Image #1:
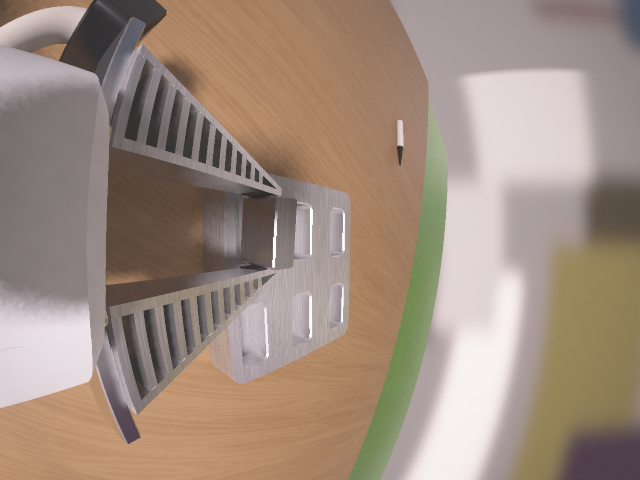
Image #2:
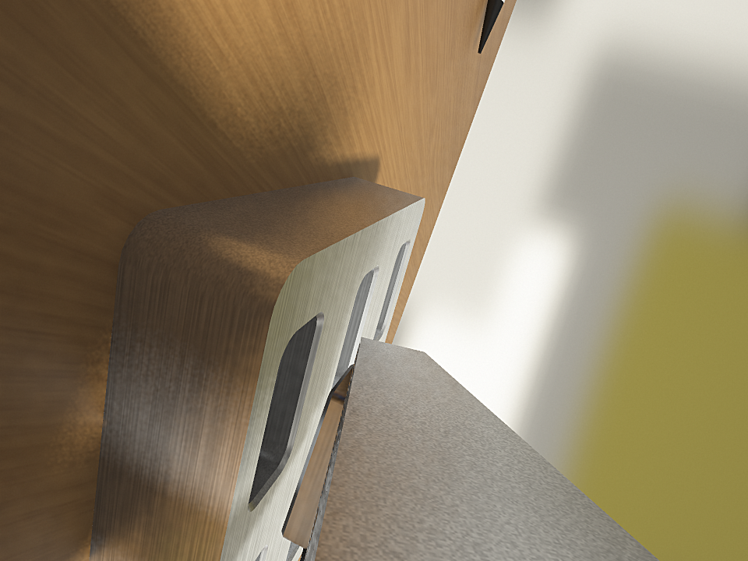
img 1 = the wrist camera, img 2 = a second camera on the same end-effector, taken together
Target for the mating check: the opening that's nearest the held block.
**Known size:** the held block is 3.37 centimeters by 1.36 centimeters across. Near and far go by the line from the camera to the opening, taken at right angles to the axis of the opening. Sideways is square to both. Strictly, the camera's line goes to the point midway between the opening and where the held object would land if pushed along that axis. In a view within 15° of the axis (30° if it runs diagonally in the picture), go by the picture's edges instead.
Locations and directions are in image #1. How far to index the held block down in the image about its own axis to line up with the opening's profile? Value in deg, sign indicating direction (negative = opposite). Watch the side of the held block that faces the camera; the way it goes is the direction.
0

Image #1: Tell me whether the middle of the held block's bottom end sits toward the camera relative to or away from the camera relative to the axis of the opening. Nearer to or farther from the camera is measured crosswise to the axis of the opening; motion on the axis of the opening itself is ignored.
Toward

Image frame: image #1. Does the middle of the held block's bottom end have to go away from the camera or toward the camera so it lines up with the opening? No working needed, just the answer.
Away

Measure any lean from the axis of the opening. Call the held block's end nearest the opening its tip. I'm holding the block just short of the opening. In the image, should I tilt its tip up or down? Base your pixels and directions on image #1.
Down

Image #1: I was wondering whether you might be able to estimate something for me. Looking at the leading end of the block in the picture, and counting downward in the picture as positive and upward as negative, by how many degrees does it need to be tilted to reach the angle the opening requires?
+4°

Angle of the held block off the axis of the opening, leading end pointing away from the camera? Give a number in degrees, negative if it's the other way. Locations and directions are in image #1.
0
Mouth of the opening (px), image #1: (251, 230)
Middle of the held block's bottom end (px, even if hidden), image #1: (251, 229)
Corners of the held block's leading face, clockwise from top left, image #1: (243, 198), (261, 200), (258, 259), (240, 260)
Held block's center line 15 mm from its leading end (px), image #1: (269, 231)
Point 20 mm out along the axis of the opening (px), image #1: (274, 230)
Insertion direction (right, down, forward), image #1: [-0.79, -0.02, 0.62]
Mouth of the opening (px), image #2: (287, 410)
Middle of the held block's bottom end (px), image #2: (316, 448)
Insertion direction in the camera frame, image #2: [-0.93, -0.32, 0.19]
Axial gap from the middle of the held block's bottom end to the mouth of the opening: 9.5 mm
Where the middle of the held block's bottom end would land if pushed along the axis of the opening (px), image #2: (271, 429)
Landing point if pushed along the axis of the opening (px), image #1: (241, 230)

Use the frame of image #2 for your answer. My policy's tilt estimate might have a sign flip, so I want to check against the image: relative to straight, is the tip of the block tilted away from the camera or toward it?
The tip is tilted toward the camera.

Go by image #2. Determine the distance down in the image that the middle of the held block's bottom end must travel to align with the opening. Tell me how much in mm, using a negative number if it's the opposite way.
-4.3

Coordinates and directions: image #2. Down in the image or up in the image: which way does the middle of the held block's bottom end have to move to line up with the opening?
Up
